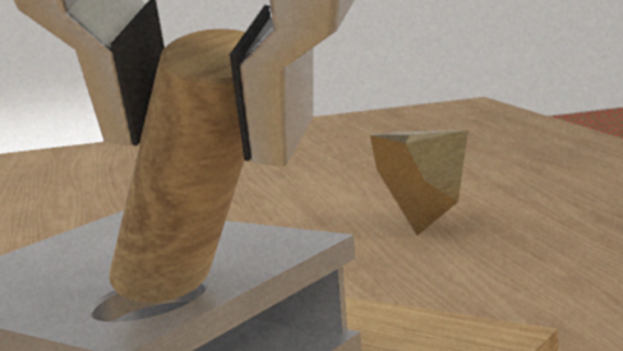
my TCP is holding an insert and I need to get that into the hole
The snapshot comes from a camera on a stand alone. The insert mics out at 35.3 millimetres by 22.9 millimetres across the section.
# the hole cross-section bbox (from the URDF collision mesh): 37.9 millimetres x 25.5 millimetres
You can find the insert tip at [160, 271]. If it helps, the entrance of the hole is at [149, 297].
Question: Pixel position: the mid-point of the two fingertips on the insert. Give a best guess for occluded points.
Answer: [207, 127]
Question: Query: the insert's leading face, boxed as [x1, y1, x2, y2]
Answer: [112, 242, 206, 302]
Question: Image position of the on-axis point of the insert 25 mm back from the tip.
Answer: [179, 201]
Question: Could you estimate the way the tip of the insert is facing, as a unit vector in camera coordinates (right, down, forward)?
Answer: [-0.21, 0.81, 0.55]
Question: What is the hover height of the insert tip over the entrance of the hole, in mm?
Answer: 5.7
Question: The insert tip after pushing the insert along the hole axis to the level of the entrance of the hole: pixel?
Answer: [162, 290]
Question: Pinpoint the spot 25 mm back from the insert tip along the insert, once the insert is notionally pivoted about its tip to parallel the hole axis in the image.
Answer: [150, 184]
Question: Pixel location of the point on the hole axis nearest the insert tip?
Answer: [147, 277]
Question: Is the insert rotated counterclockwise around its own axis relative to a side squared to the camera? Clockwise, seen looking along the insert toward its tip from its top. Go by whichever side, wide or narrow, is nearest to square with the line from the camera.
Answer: No
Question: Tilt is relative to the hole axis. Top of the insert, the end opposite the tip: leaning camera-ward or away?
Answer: Camera-ward
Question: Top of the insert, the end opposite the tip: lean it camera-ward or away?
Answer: Away
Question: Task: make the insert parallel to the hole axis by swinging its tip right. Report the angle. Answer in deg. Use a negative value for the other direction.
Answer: 16
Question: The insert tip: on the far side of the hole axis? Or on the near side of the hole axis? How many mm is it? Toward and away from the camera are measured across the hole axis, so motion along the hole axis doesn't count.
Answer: 4.3 mm to the far side
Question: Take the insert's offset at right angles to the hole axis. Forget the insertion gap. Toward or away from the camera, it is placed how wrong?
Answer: Too far away from the camera
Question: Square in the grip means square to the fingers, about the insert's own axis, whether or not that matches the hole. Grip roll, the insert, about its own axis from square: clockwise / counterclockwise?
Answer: Clockwise
